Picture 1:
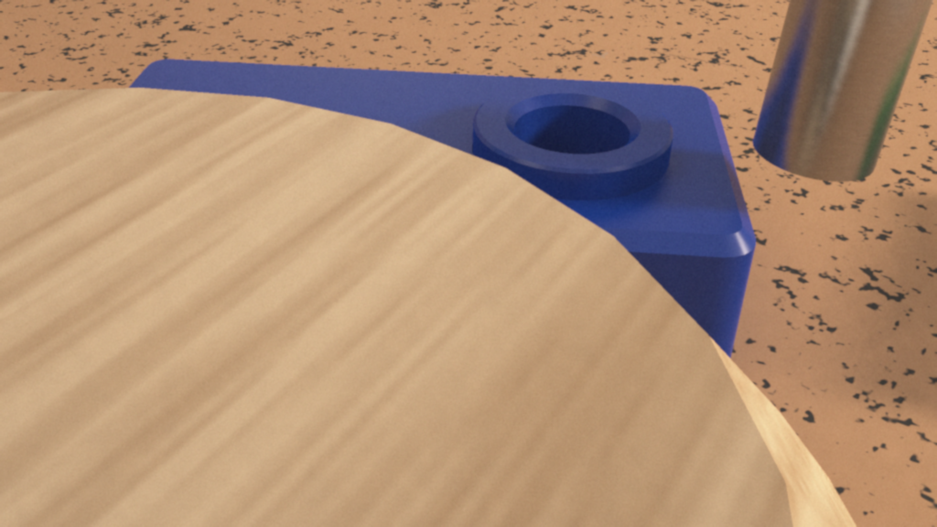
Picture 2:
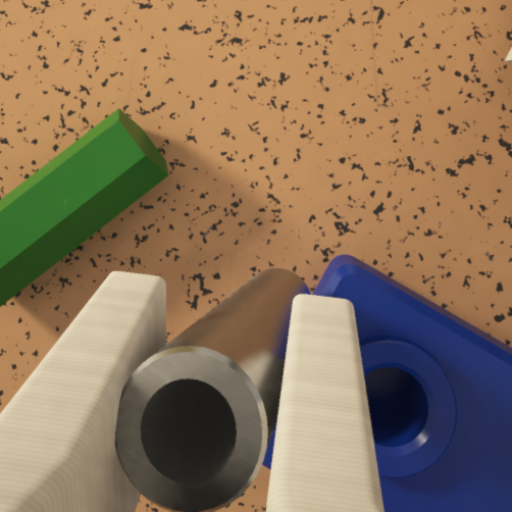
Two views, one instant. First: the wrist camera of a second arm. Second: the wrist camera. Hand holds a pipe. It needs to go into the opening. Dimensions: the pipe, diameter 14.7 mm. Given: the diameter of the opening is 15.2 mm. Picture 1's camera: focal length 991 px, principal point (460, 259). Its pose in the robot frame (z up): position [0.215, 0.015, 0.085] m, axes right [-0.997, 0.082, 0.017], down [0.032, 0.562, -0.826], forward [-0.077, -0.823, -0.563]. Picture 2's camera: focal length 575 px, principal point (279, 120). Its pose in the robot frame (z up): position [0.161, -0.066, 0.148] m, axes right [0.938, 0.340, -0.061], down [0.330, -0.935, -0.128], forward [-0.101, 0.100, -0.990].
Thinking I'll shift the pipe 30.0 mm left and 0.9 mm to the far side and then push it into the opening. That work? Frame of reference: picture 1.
No. Swing the pipe's rear end 3° left, pivoting on its tip. Then make that move, and slide it straight in.
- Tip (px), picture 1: (813, 152)
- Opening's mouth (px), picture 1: (572, 122)
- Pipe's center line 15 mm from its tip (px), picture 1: (848, 36)
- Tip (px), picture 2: (276, 305)
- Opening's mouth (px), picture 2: (390, 409)
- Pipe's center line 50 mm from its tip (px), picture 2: (223, 379)
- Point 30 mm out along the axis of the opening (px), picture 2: (417, 484)
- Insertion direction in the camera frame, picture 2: [0.06, 0.13, 0.99]
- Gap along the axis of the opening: 0.6 mm
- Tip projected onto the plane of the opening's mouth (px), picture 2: (277, 304)
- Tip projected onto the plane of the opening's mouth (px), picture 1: (812, 156)
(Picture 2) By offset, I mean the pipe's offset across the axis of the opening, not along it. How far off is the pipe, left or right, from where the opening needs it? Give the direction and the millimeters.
22.6 mm left
